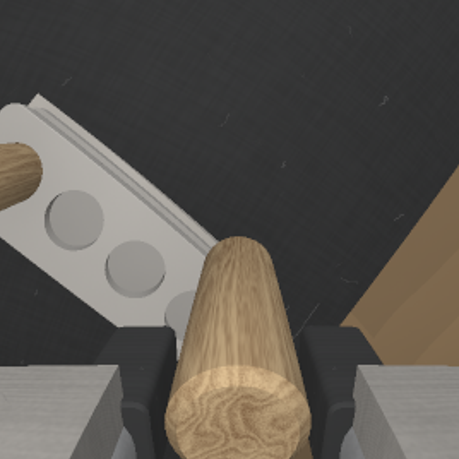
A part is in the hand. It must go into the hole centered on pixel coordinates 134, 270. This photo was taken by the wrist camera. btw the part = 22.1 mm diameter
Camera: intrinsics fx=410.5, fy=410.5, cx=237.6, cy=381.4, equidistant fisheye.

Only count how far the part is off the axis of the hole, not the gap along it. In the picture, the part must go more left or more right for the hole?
More left
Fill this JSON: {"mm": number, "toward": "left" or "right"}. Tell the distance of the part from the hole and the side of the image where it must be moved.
{"mm": 35, "toward": "left"}
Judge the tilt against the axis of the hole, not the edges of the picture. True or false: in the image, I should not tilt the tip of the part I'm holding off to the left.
False
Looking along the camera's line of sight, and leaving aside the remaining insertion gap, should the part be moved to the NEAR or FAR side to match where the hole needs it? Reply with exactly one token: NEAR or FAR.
FAR
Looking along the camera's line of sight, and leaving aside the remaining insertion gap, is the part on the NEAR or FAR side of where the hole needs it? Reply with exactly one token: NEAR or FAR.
NEAR
